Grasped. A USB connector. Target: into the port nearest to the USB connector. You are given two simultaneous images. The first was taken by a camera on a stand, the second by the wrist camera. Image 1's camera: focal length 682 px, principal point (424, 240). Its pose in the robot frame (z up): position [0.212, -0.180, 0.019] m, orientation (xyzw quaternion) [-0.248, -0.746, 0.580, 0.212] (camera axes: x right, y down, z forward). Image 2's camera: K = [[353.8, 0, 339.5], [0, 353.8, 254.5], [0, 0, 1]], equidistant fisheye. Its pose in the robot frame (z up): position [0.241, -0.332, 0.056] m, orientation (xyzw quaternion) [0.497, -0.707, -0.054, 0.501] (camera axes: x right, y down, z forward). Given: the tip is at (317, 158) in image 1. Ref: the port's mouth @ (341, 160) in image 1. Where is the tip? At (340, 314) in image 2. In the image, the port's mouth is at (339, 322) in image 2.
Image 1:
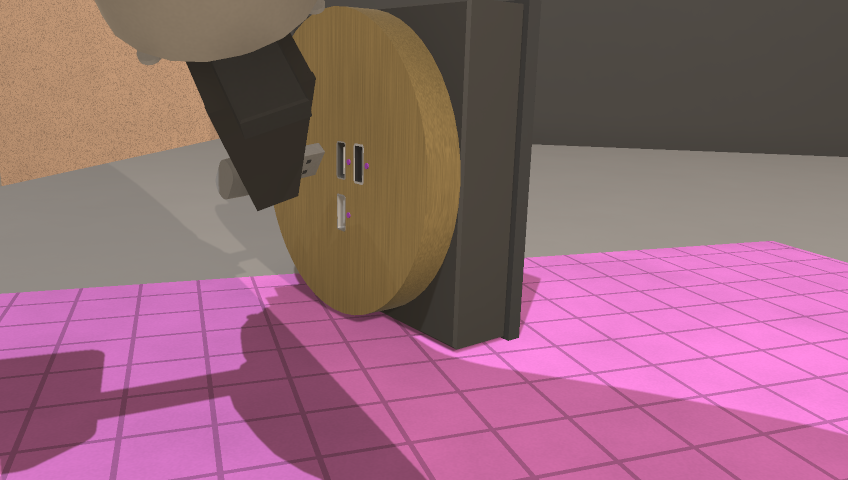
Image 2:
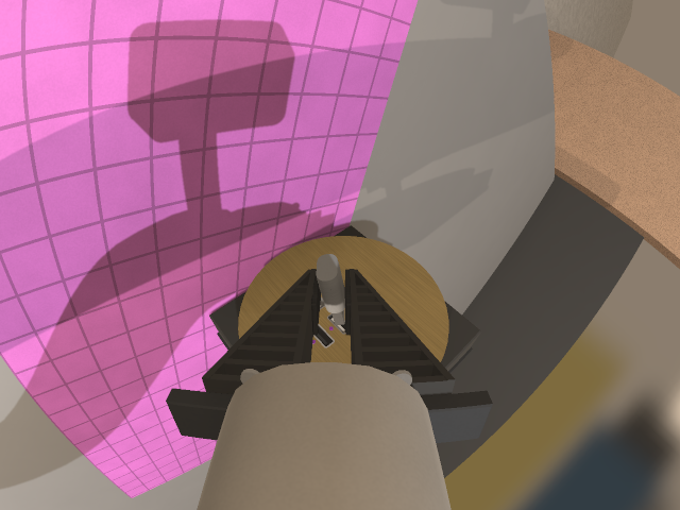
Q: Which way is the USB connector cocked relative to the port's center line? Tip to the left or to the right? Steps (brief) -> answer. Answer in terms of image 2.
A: Tip at (340, 314)
30 mm back along its center line: (329, 275)
If it were straight, that would be at (339, 277)
The difference has a component of 10.6 px to the left
At about 2.43 px/mm, that's 10.6 / 2.43 = 4.4 mm
Its rear end leans asin(4.4 / 30) = 8° that way, so its tip points to the right
So: Right

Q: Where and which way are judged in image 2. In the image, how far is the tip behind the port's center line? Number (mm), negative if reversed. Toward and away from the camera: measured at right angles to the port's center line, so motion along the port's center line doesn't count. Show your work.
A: Image 2: tip at (340, 314), port at (339, 322)
Image 1: tip at (317, 158), port at (341, 160)
Let g be the gap along the axis, d the offset away from image 2's camera, and s the offset to the right in image 2
s ≈ 0.4 mm
In image 2 it looks 3.9 mm out along the axis: 0.49 g + 0.87 d = 3.9
In image 1 it looks 8.2 mm out along the axis: 0.86 g + 0.39 d + 0.34 s = 8.2
Solving: g = 9.9 mm, d = -1.1 mm
So: -1.1

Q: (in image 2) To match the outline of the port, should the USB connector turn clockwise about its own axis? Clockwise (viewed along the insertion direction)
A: No

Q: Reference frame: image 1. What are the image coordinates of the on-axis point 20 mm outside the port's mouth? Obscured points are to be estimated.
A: (290, 163)

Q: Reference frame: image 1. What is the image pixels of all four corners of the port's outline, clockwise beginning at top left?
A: (337, 142), (344, 143), (344, 178), (337, 176)

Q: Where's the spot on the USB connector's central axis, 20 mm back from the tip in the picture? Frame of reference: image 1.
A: (266, 170)

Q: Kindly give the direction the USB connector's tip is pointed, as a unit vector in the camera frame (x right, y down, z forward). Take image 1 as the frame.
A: [0.73, -0.26, 0.63]

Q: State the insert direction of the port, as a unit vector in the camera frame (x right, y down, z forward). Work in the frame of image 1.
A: [0.79, -0.12, 0.60]

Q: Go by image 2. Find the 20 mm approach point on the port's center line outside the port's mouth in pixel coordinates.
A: (339, 301)

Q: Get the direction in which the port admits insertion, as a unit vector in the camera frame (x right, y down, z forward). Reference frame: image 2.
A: [0.00, 0.65, 0.76]

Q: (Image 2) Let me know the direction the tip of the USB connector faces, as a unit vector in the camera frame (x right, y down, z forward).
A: [0.15, 0.67, 0.73]

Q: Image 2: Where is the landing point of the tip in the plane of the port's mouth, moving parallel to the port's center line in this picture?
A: (340, 324)

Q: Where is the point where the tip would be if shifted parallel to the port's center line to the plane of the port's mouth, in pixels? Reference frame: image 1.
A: (341, 157)

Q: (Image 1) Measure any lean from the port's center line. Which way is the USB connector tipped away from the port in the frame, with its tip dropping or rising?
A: rising

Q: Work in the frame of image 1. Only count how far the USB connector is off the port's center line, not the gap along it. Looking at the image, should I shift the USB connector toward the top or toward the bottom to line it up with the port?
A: Shift it toward the bottom of the image.

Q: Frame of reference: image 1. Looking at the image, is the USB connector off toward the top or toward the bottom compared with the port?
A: It's off toward the top of the image.
